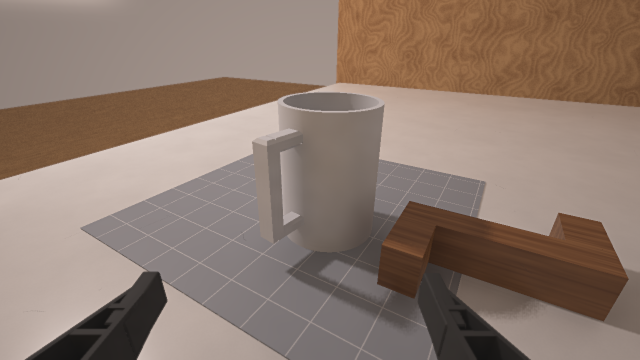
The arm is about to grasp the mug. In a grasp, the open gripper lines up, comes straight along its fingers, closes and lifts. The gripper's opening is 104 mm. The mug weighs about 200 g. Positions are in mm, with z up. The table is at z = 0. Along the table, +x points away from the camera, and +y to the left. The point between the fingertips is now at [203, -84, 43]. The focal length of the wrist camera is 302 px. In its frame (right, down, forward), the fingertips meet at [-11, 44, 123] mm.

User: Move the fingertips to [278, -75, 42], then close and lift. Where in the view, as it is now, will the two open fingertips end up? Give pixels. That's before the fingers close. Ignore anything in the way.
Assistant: [205, 198] and [370, 199]

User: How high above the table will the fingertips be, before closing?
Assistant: 42 mm

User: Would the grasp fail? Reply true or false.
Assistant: false

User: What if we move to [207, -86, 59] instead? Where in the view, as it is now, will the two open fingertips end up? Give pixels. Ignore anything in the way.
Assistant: [165, 246] and [427, 248]

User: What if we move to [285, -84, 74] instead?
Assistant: [216, 146] and [387, 148]
